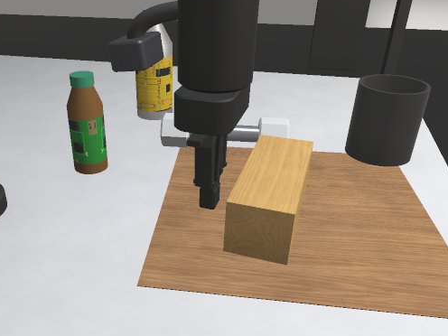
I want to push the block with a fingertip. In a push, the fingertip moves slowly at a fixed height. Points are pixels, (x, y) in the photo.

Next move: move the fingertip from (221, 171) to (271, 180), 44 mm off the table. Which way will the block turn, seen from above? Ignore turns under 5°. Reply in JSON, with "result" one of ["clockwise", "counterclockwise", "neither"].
{"result": "neither"}
